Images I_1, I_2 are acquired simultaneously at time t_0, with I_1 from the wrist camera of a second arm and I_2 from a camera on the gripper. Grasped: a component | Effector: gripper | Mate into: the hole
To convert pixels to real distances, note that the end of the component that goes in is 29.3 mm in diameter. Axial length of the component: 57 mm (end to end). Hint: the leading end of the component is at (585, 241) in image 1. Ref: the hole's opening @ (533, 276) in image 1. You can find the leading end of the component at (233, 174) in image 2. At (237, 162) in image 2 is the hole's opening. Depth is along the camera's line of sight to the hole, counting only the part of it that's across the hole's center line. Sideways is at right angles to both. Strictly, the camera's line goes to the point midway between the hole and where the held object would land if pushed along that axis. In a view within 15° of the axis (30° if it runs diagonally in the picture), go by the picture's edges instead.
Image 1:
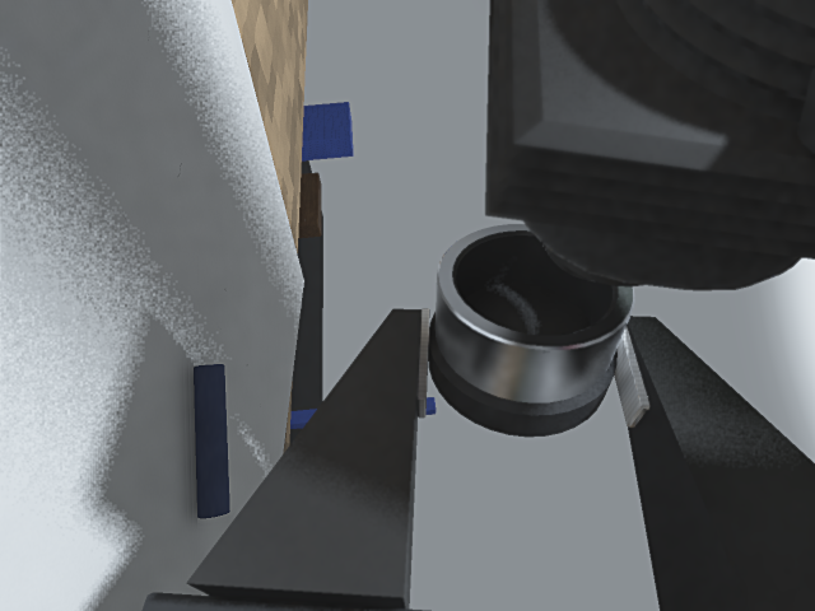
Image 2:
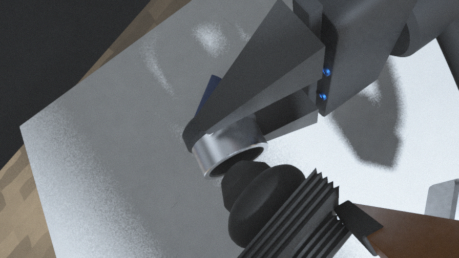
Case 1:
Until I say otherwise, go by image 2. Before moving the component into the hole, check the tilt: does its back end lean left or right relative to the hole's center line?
right
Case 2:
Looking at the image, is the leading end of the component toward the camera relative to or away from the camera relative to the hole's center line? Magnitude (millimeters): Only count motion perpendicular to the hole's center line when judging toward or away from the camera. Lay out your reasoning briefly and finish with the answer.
Image 2: tip at (233, 174), hole at (237, 162)
Image 1: tip at (585, 241), hole at (533, 276)
Let g be the gap along the axis, d the offset away from image 2's camera, and s the offset to the right in image 2
s ≈ -4.1 mm
In image 2 it looks 4.3 mm out along the axis: 0.97 g + 0.24 d = 4.3
In image 1 it looks 8.4 mm across the axis (right is positive): -0.99 d + 0.13 s = 8.4
Solving: g = 6.7 mm, d = -9.0 mm
Answer: toward, 9.0 mm
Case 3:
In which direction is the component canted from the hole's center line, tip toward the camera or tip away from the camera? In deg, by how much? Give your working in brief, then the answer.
If it were straight, the component would be seen about 78° from end-on
It's seen about 68° from end-on
Its back end leans 78 - 68 = 10° toward the camera, so its tip points away from the camera
Answer: away, 10°
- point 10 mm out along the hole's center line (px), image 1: (541, 235)
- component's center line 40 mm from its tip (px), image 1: (728, 57)
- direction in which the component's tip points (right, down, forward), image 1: [-0.10, 0.43, 0.90]
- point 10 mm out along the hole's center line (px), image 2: (245, 179)
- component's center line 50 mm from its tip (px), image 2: (314, 248)
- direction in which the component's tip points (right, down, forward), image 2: [-0.68, -0.57, 0.47]
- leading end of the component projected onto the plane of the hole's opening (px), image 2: (228, 162)
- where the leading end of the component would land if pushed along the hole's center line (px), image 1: (578, 268)
